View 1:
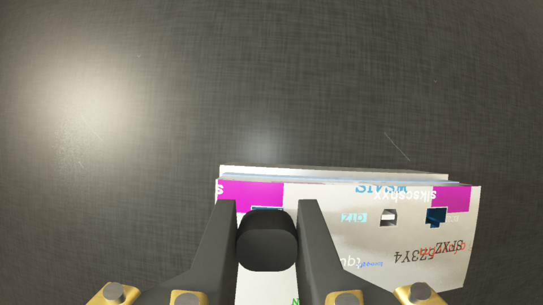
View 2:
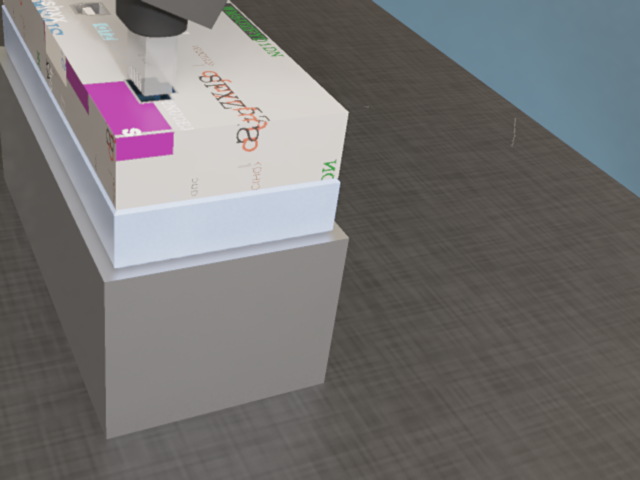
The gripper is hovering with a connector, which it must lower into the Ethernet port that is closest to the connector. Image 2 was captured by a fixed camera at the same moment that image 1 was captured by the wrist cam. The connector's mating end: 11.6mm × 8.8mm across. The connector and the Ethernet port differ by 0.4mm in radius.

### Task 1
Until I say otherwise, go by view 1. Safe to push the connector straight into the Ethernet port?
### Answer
Not yet. Turn the connector 3° clockwise, as seen from its tail end. Then guide it straight in.
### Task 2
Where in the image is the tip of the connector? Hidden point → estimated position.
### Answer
x=266, y=217
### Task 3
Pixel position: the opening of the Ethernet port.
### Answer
x=267, y=216
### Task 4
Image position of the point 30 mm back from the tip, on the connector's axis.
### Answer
x=266, y=243
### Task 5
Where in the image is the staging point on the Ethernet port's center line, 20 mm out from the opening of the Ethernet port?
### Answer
x=268, y=230
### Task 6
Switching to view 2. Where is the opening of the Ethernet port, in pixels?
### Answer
x=148, y=89
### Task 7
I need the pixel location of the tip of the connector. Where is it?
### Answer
x=148, y=84
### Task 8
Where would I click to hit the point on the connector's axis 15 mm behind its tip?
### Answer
x=151, y=22
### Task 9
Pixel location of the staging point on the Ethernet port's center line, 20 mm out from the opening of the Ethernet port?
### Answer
x=150, y=6
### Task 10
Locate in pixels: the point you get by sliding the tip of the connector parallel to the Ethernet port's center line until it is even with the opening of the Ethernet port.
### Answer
x=148, y=90
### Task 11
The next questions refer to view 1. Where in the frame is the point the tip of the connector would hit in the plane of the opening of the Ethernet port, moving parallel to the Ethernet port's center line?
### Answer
x=266, y=216
